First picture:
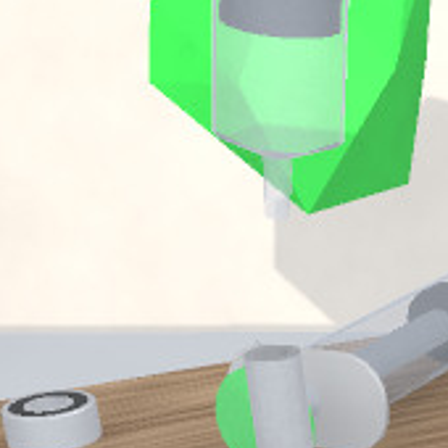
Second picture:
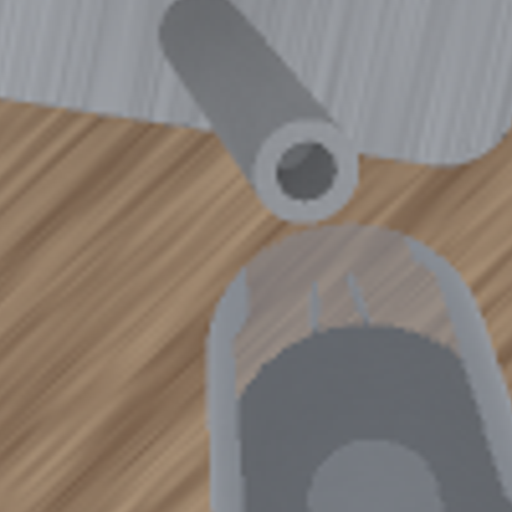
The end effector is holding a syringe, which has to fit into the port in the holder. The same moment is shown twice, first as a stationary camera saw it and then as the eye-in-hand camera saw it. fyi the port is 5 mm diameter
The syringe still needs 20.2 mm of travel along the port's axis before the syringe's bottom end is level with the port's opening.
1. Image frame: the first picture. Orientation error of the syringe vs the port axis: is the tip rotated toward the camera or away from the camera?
away

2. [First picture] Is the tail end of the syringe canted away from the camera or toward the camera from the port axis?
toward

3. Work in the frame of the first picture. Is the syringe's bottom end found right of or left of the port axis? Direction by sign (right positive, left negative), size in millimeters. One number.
4

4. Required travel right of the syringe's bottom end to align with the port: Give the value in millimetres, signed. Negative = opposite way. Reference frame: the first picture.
-4

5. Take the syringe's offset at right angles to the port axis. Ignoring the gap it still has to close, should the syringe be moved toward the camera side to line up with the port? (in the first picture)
Yes

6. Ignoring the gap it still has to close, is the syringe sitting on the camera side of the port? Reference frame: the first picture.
No

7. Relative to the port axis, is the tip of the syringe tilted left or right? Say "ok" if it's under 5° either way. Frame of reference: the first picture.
left

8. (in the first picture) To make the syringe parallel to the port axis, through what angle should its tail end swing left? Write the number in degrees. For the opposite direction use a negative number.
9
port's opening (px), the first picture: [271, 353]
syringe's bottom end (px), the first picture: [276, 215]
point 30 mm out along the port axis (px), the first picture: [243, 151]
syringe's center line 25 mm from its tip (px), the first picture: [280, 41]
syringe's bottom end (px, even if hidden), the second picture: [334, 293]
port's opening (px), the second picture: [306, 171]
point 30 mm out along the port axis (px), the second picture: [405, 301]
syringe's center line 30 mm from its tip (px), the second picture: [368, 474]
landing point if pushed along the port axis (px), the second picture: [276, 207]
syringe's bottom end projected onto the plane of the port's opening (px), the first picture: [294, 348]
